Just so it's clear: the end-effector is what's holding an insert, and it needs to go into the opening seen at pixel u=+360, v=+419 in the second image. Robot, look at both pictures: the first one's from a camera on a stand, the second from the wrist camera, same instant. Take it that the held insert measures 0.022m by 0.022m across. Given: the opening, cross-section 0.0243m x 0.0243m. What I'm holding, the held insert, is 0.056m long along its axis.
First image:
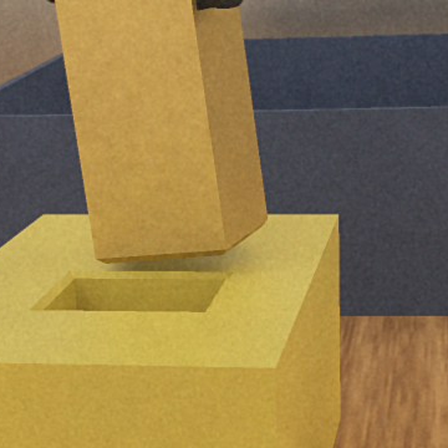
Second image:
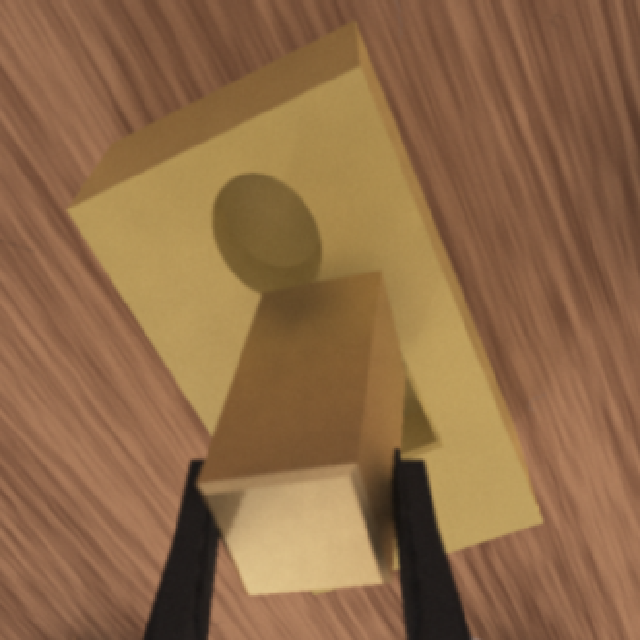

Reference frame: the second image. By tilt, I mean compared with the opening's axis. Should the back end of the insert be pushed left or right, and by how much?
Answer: Right, 6.0°
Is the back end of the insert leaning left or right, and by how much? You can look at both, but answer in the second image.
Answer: Left, 6.0°
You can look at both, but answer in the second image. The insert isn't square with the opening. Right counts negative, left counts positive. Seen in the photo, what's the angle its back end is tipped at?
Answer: 6.0°
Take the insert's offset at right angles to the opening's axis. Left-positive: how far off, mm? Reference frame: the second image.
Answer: 4.2 mm
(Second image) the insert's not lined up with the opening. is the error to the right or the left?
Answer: to the left
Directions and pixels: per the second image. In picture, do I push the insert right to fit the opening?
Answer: Yes
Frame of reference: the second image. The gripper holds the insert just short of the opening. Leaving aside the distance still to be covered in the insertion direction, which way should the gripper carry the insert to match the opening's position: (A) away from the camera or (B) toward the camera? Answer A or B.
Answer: A
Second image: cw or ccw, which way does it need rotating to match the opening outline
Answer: ccw
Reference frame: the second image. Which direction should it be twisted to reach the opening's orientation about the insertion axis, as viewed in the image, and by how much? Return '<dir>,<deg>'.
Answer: counterclockwise,10.2
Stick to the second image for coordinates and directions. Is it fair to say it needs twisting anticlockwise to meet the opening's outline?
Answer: Yes
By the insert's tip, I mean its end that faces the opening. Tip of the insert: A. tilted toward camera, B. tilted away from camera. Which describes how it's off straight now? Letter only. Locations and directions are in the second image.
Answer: A
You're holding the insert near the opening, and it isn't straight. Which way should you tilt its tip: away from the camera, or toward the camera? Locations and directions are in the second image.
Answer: away
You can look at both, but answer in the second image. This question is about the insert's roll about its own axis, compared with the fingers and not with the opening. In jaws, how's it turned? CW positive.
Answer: -15.2°
